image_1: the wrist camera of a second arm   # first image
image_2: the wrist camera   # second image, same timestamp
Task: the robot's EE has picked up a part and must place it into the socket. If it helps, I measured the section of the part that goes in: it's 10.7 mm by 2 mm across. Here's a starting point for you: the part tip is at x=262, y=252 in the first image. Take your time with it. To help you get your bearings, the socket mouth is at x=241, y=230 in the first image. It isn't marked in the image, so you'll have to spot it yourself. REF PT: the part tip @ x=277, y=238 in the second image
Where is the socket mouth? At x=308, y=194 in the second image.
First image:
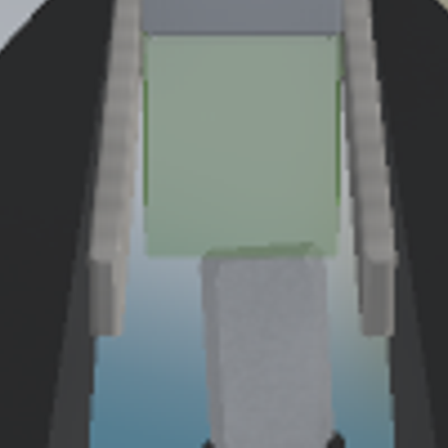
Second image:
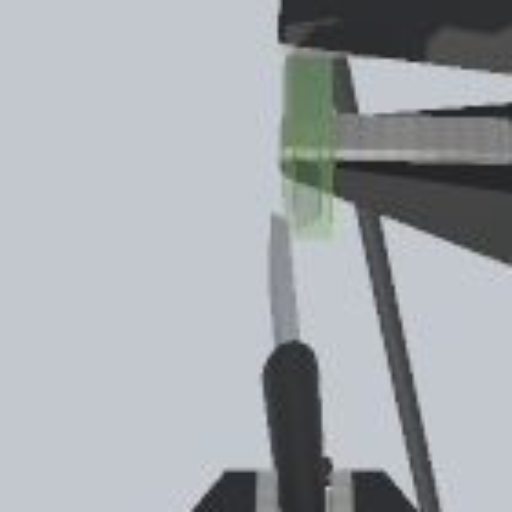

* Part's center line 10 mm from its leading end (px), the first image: x=268, y=357
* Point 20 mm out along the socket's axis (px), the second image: x=307, y=329
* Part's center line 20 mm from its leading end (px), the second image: x=291, y=386
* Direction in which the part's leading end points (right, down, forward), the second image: [-0.11, -0.64, 0.76]
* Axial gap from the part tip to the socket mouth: 5.3 mm
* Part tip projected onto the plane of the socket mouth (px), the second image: x=278, y=204
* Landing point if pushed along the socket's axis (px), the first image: x=262, y=199
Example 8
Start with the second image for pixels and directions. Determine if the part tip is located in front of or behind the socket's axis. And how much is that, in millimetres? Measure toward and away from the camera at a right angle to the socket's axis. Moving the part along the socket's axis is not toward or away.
1.8 mm behind
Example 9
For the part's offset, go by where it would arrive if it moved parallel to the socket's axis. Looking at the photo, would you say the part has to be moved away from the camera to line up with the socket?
No
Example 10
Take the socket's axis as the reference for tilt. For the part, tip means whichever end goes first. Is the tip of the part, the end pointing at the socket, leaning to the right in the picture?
No
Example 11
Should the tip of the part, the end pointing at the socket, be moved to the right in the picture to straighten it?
Yes
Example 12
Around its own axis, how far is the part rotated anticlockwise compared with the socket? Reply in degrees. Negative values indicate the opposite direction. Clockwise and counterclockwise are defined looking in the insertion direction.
-2.3
